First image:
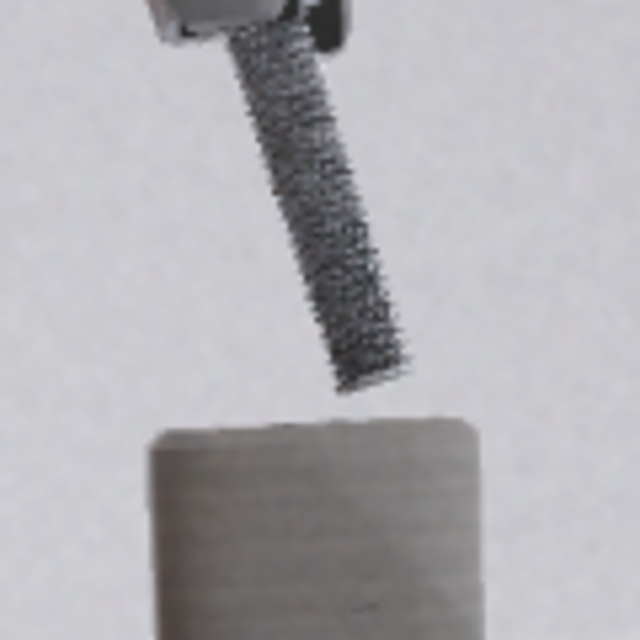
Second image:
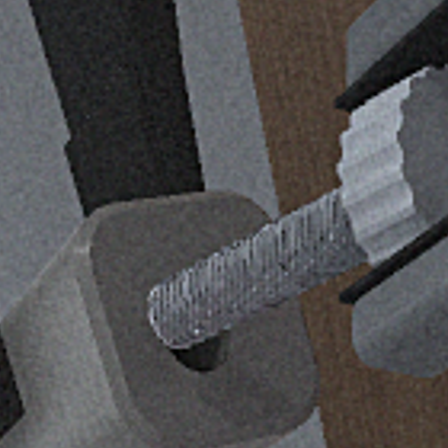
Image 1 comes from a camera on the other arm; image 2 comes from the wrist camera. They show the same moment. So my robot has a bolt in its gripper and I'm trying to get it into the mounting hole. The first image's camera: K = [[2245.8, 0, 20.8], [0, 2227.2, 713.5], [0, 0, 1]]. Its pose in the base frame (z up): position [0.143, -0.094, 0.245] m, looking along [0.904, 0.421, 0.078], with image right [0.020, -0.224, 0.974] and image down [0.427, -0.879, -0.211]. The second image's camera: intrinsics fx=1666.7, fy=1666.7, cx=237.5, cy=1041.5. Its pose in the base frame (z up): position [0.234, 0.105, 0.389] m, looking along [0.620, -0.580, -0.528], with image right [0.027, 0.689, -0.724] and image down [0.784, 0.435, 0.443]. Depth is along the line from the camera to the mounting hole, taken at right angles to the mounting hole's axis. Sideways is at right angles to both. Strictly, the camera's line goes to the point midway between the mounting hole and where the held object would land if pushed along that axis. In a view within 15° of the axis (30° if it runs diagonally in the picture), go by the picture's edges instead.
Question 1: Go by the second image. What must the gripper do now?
Tilt the bolt's tail end 11° toward the top of the picture and 11° to the near side, pivoting on its tip. Move the bolt 0.0027 m toward the bottom of the picture and 0.0027 m to the far side. Then guide it straight in.
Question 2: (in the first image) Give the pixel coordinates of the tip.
(376, 382)
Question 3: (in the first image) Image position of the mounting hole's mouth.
(324, 422)
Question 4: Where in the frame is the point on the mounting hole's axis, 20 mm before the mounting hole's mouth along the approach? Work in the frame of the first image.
(314, 134)
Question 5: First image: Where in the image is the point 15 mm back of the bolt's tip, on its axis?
(311, 177)
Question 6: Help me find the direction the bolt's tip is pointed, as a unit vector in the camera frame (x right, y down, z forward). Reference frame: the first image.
[0.30, 0.95, 0.03]
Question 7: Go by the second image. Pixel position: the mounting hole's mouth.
(198, 335)
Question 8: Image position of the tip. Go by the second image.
(172, 316)
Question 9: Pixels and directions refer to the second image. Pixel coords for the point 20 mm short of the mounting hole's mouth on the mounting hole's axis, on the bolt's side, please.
(303, 240)
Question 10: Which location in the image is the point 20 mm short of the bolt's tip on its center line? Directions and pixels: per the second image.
(332, 234)
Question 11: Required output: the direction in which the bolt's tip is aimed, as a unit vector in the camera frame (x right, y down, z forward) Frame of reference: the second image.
[-0.67, 0.00, 0.74]
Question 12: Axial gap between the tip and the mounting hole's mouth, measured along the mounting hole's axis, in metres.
0.0026 m
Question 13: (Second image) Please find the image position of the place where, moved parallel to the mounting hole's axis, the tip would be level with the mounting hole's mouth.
(160, 327)
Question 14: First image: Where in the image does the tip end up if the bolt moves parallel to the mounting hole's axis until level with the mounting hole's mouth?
(377, 420)
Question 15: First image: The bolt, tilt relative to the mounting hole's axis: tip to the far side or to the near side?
near side
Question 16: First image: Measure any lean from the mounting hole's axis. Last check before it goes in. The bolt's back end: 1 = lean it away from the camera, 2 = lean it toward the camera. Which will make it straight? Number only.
2
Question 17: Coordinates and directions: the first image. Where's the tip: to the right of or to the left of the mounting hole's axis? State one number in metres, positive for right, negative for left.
0.0037
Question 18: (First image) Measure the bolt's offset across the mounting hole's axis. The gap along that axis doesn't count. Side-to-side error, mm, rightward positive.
3.7 mm
